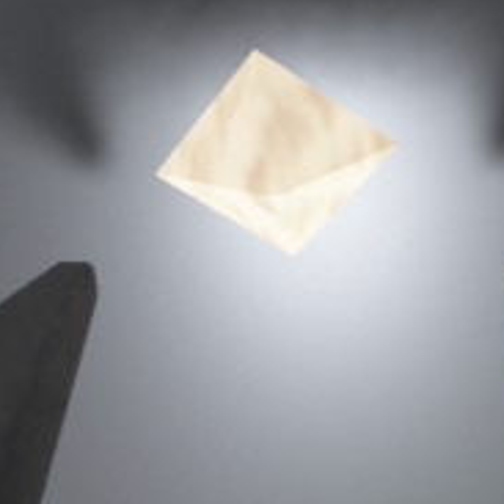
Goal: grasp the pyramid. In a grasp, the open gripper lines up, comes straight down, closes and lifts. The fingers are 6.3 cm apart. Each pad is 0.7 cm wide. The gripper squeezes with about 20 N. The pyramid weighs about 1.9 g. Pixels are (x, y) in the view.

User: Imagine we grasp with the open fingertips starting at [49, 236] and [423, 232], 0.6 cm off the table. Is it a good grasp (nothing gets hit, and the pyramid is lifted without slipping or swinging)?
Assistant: No.
